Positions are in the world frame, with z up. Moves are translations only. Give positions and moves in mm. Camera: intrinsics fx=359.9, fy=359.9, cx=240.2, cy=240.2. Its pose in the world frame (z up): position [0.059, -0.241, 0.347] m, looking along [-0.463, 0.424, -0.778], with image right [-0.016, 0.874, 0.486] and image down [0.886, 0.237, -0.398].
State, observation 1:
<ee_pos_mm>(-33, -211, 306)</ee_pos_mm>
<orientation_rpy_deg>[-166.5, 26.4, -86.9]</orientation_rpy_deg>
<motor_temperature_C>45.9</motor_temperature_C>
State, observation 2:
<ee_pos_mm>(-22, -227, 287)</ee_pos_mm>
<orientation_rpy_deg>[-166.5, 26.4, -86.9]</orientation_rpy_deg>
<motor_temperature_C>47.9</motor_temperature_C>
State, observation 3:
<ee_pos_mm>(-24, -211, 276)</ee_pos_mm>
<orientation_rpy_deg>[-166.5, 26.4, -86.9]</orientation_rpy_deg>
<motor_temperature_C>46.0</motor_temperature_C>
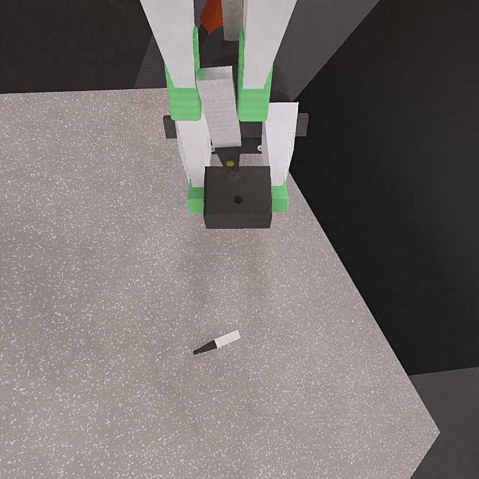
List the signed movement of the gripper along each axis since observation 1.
(9, 0, -30)
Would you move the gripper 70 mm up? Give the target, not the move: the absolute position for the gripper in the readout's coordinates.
(-24, -211, 346)
